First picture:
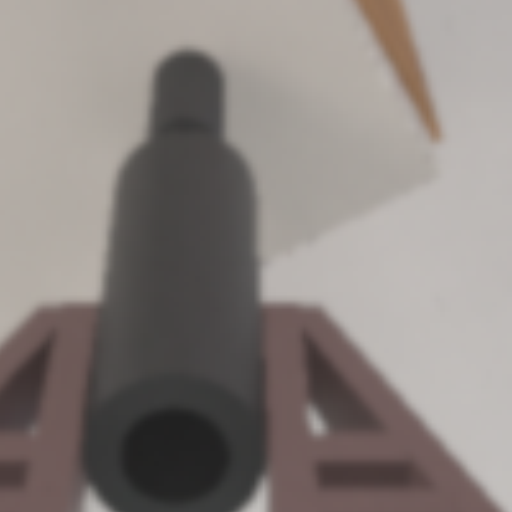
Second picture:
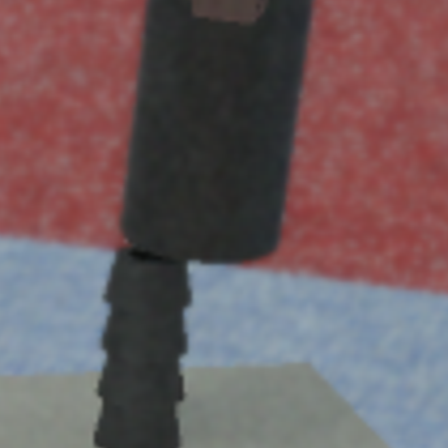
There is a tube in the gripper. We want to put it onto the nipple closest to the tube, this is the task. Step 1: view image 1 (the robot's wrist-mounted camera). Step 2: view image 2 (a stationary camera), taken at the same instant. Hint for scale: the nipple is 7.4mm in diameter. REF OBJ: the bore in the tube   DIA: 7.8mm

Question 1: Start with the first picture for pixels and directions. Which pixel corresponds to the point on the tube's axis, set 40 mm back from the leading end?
(174, 453)
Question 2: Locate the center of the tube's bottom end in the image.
(185, 193)
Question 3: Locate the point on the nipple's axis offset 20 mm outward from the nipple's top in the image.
(179, 243)
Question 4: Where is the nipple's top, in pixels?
(185, 147)
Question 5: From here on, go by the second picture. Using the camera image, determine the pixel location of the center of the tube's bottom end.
(198, 239)
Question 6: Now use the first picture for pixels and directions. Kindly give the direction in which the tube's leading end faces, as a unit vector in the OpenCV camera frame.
[0.00, -0.27, 0.96]
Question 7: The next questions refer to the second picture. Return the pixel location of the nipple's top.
(151, 253)
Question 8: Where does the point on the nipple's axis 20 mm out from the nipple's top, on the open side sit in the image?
(169, 12)
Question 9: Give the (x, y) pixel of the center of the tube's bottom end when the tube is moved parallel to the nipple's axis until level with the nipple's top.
(197, 259)
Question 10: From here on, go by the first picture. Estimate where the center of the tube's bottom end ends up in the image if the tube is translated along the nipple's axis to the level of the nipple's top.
(185, 186)
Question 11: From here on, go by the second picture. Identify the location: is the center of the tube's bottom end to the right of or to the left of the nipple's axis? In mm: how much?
right, 3.8 mm
